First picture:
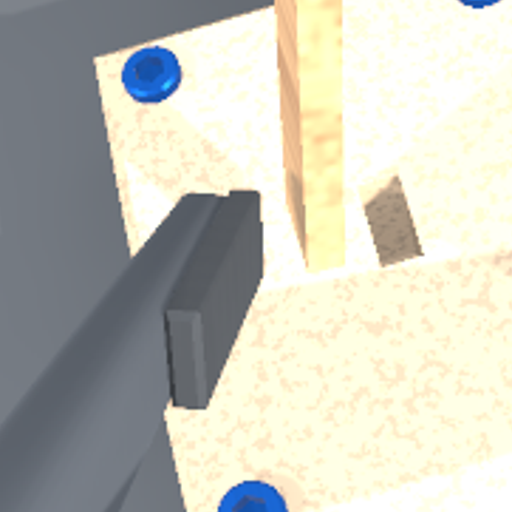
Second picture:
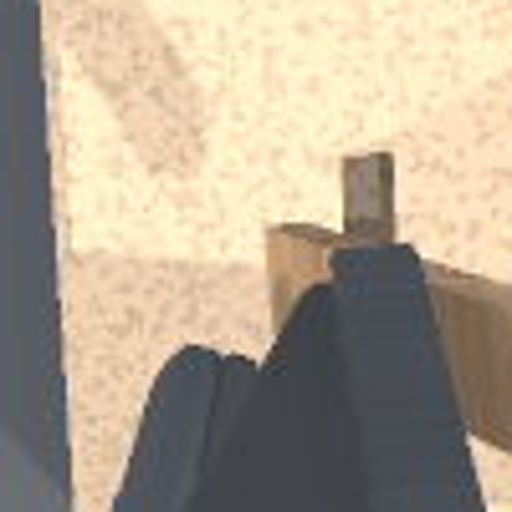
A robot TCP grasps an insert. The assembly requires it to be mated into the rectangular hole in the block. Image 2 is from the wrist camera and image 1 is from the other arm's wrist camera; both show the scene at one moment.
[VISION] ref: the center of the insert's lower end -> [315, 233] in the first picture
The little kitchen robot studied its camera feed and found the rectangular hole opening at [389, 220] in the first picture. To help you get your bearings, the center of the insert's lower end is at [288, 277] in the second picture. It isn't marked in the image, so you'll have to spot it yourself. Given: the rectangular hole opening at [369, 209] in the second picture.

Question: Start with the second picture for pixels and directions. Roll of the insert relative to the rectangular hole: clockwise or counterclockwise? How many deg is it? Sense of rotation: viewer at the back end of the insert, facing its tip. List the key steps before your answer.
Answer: Across its tip, its midline runs from [283, 224] to [294, 330]
Matched to the rectangular hole, that would run from [284, 223] to [292, 330]
So it's rolled about 2° counterclockwise
Final answer: 2° counterclockwise
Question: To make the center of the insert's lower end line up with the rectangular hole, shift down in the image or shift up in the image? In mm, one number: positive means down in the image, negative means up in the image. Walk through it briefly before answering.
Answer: Tip at [288, 277], rectangular hole at [369, 209]
Gap along the axis ≈ 6.8 mm
Pushed straight in, it lands at [284, 254]
Its miss has a component of 45.1 px down in the image
Scale that way ≈ 13.15 px/mm
Offset = 45.1 / 13.15 = 3.4 mm
Final answer: -3.4
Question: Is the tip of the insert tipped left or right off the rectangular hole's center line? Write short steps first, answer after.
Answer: Tip at [288, 277]
50 mm back along its center line: [486, 358]
If it were straight, that would be at [331, 509]
The difference has a component of 154.4 px right
At about 18.73 px/mm, that's 154.4 / 18.73 = 8.2 mm
Its back end leans asin(8.2 / 50) = 9° that way, so its tip points left
Final answer: left
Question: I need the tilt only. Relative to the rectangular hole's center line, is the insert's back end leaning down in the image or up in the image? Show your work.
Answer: Tip at [288, 277]
50 mm back along its center line: [486, 358]
If it were straight, that would be at [331, 509]
The difference has a component of 142.8 px up in the image
At about 17.78 px/mm, that's 142.8 / 17.78 = 8.0 mm
Its back end leans asin(8.0 / 50) = 9° that way, so its tip points down in the image
Final answer: up
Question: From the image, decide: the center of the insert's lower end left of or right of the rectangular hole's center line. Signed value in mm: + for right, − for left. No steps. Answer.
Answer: -6.2
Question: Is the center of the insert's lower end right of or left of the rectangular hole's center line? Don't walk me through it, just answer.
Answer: left
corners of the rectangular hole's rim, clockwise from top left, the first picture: [356, 186], [398, 174], [424, 255], [381, 267]
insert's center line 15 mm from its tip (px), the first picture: [309, 104]
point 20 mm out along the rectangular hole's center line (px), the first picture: [358, 92]
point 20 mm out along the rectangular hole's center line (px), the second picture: [391, 276]
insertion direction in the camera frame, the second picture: [0.00, -0.20, 0.98]
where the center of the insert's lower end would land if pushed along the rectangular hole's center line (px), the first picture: [328, 271]
